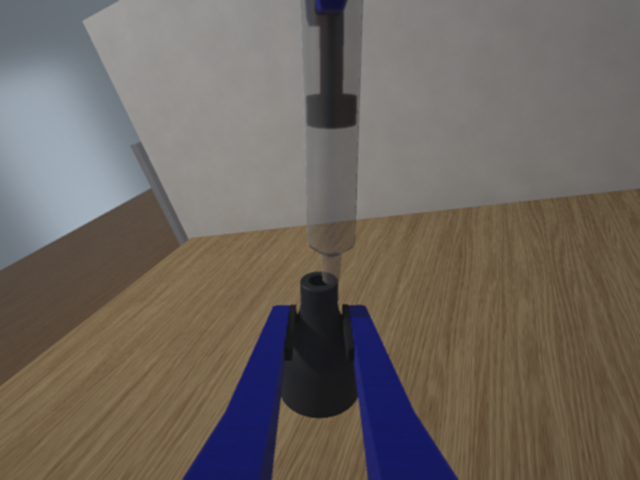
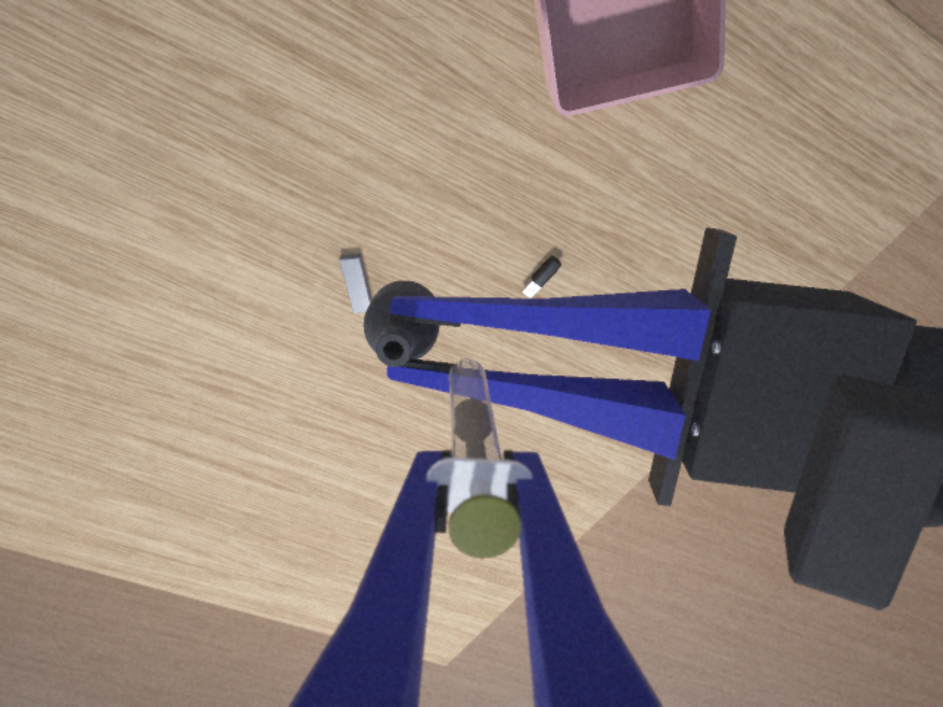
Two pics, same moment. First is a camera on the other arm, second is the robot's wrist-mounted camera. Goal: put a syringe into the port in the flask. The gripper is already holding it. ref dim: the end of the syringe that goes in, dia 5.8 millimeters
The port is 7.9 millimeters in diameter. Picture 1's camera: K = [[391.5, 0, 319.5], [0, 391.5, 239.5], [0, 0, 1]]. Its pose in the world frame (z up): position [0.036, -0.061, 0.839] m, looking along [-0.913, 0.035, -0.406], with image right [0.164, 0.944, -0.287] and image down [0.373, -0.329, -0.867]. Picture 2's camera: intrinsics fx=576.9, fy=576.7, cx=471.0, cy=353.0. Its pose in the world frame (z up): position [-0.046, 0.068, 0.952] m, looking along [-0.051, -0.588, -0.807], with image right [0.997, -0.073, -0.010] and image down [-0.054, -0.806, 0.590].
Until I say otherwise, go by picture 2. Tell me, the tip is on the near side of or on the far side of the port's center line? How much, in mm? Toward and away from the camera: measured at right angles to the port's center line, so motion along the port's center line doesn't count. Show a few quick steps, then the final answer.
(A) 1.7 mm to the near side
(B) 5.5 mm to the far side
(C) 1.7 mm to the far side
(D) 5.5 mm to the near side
Picture 2: tip at (465, 363), port at (393, 350)
Picture 1: tip at (331, 279), port at (319, 280)
Let g be the gap along the axis, d the offset away from picture 2's camera, and s the offset to the right in picture 2
s ≈ 27.6 mm
In picture 2 it looks -3.6 mm out along the axis: 0.35 g + 0.92 d - 0.16 s = -3.6
In picture 1 it looks 0.2 mm out along the axis: 0.86 g + 0.04 d - 0.51 s = 0.2
Solving: g = 16.9 mm, d = -5.5 mm
=> D
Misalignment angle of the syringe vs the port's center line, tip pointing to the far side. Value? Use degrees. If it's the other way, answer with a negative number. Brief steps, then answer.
If it were straight, the syringe would be seen about 21° from end-on
It's seen about 22° from end-on
Its rear end leans 22 - 21 = 1° to the far side, so its tip points to the near side
=> -1
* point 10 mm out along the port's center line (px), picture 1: (319, 255)
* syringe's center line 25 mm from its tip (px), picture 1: (331, 195)
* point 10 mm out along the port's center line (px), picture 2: (390, 359)
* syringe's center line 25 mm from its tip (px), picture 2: (469, 391)
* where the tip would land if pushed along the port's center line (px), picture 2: (465, 348)
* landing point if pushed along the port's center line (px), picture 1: (330, 328)
